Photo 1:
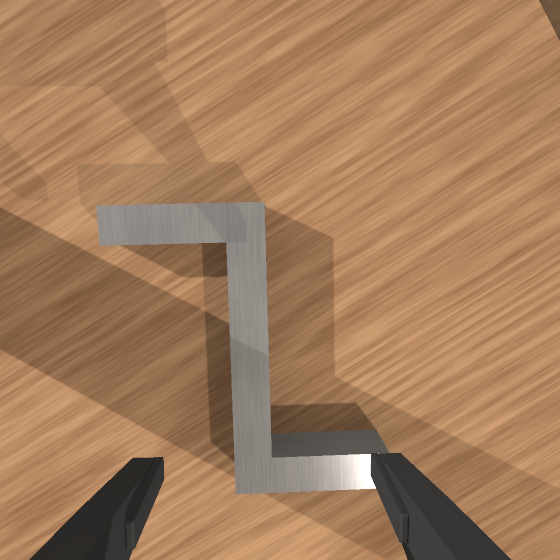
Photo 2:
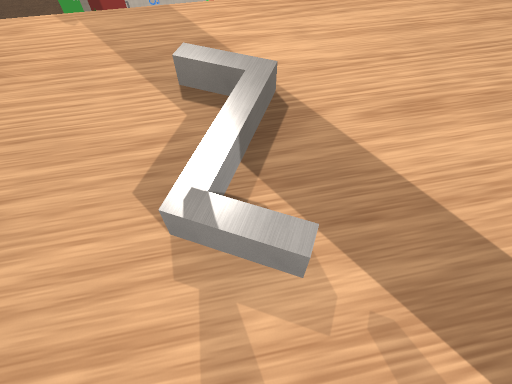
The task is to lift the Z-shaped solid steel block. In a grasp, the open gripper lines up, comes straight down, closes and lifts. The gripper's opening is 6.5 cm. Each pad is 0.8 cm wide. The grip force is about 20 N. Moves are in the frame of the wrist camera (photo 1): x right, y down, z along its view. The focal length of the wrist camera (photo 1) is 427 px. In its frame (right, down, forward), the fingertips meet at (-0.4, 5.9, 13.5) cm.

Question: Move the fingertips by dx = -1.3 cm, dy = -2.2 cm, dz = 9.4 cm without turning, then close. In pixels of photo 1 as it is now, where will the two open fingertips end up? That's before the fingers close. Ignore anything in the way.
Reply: (188, 348) and (309, 347)

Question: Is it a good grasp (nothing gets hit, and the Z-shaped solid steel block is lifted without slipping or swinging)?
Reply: Yes

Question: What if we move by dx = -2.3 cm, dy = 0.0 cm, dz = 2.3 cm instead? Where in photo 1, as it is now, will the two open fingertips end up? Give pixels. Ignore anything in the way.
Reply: (117, 440) and (294, 437)
